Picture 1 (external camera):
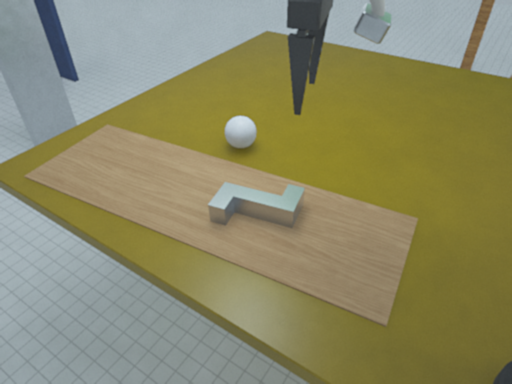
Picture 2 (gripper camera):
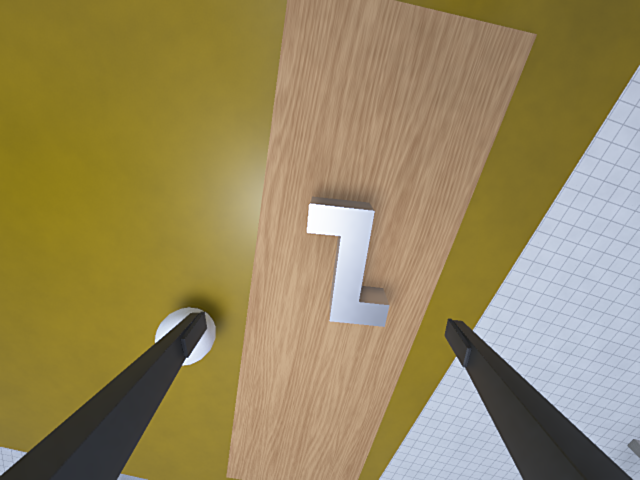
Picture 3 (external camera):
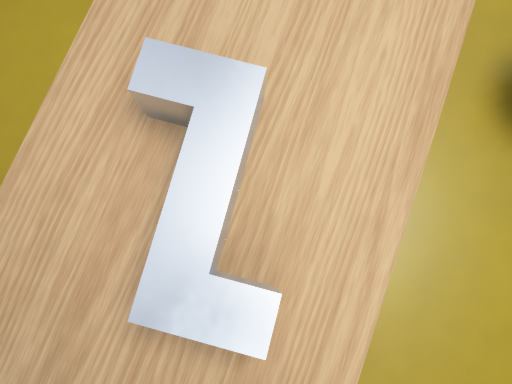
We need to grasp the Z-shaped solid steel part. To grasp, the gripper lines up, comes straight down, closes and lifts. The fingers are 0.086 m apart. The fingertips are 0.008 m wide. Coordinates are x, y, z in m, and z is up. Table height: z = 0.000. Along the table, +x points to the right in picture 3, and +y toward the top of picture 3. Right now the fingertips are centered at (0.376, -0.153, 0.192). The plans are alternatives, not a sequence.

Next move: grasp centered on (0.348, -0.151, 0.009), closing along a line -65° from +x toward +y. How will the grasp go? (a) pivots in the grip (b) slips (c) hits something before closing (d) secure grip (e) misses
b

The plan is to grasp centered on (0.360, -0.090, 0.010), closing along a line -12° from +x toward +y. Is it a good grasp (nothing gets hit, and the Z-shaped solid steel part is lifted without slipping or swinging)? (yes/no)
yes

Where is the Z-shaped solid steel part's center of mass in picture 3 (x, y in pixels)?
(206, 193)
